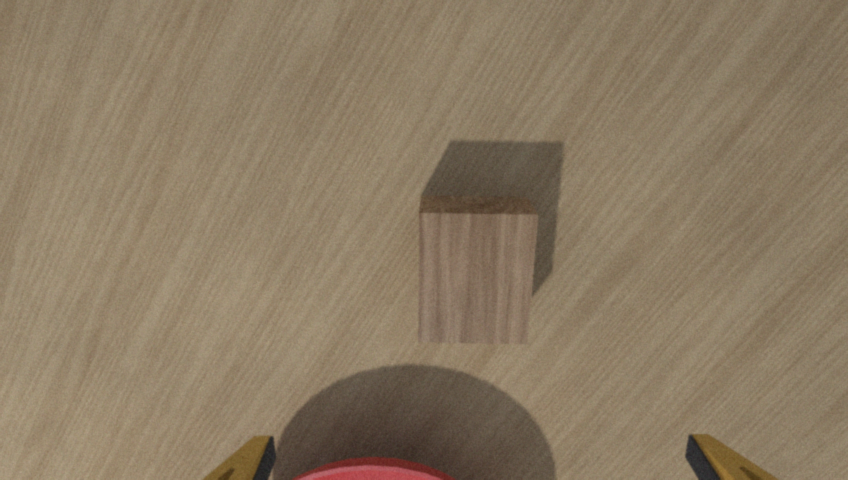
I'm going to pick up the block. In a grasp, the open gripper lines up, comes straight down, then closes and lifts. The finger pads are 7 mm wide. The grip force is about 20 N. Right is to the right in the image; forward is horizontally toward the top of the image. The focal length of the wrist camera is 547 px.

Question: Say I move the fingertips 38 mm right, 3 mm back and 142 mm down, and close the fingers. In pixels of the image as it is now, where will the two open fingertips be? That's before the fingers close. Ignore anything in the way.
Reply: [428, 260] and [640, 257]

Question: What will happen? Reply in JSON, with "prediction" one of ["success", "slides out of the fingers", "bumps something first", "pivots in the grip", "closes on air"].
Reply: {"prediction": "bumps something first"}

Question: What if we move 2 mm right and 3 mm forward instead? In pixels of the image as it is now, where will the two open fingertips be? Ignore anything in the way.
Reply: [282, 438] and [696, 436]

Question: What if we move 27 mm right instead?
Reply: [379, 448] and [794, 447]
